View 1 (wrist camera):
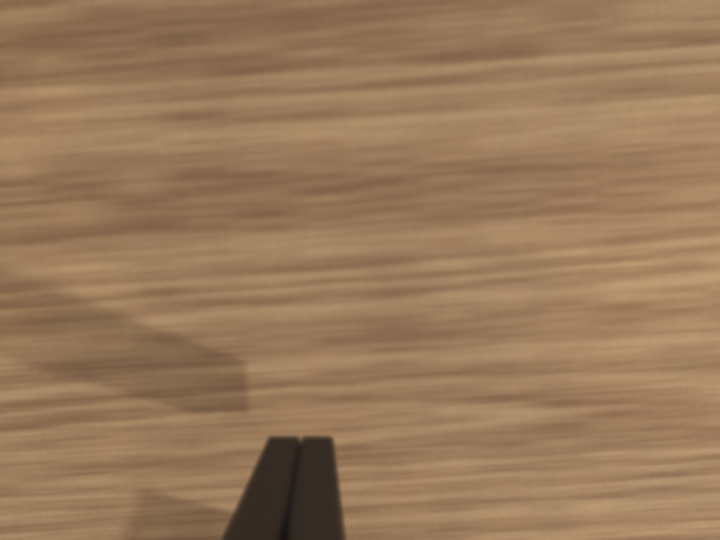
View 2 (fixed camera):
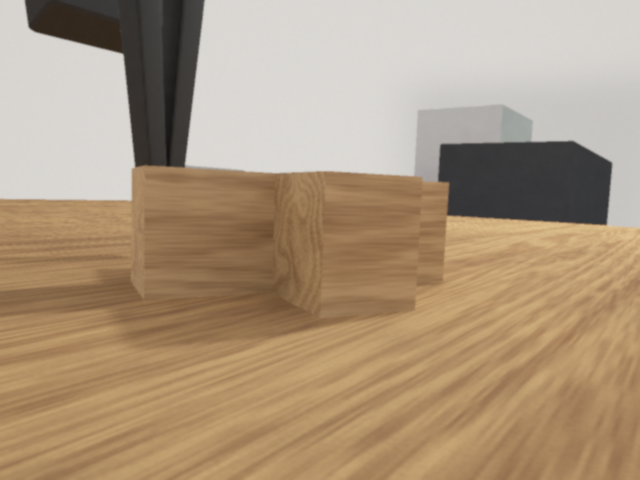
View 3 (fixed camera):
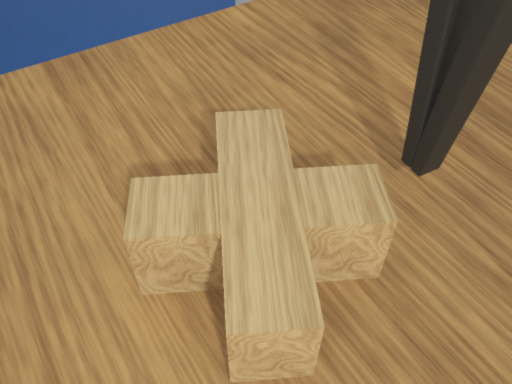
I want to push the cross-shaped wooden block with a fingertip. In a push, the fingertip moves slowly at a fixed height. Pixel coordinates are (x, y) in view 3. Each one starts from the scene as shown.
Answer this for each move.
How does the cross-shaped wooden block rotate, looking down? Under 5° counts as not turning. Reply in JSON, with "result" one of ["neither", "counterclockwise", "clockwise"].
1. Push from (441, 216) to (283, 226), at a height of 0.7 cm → {"result": "counterclockwise"}
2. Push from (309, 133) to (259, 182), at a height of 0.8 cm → {"result": "counterclockwise"}
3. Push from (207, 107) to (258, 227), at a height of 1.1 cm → {"result": "neither"}
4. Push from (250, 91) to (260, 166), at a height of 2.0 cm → {"result": "neither"}
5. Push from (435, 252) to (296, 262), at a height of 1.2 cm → {"result": "clockwise"}
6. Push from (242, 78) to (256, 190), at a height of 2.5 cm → {"result": "neither"}
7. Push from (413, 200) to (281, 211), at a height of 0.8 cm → {"result": "counterclockwise"}
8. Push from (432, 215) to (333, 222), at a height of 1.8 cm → {"result": "neither"}
